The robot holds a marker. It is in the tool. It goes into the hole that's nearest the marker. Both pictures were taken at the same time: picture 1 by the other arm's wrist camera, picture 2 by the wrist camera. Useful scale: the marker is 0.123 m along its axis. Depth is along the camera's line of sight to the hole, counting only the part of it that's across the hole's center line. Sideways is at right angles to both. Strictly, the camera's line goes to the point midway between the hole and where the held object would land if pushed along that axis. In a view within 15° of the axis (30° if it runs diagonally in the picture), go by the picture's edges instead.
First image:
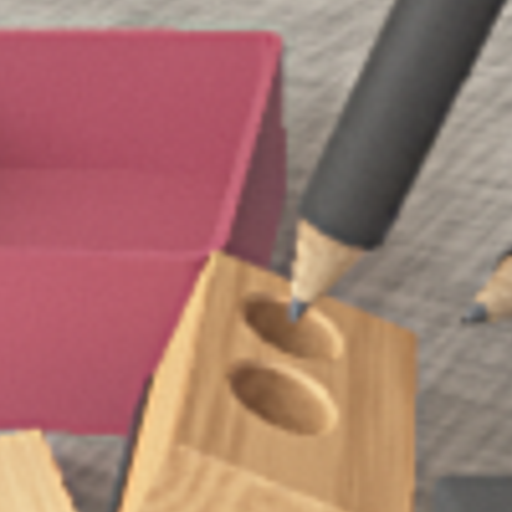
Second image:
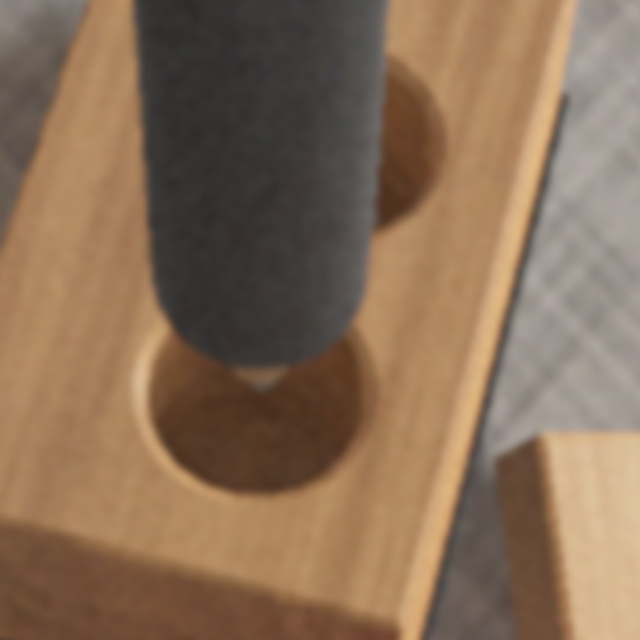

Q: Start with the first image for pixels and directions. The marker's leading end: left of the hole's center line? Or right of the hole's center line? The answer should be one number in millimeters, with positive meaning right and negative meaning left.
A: -0.2

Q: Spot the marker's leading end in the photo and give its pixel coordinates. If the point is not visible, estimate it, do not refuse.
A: (293, 319)

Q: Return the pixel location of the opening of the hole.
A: (291, 325)

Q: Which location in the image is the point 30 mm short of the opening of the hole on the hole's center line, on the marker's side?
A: (369, 168)

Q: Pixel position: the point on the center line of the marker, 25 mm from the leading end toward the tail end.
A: (357, 188)

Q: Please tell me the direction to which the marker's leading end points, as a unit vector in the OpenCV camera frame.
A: [-0.33, 0.83, 0.45]

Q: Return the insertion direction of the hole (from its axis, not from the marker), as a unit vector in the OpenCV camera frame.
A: [-0.33, 0.83, 0.45]

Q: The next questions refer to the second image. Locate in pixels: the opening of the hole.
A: (255, 388)

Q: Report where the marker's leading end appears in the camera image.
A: (259, 380)

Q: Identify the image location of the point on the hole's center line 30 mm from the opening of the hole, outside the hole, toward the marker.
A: (254, 202)

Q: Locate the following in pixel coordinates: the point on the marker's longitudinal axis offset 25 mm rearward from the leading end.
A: (259, 227)

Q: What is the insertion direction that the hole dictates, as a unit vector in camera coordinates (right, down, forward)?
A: [0.00, 0.51, 0.86]

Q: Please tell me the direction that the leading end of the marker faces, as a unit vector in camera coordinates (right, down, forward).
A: [0.00, 0.51, 0.86]

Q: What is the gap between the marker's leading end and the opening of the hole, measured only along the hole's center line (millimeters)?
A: 1.3

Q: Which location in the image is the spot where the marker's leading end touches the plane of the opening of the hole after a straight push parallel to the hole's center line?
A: (259, 387)

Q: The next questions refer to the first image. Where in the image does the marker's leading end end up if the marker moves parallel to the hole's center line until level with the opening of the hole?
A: (289, 325)

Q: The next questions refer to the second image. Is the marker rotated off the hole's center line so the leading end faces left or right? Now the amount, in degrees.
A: 0°
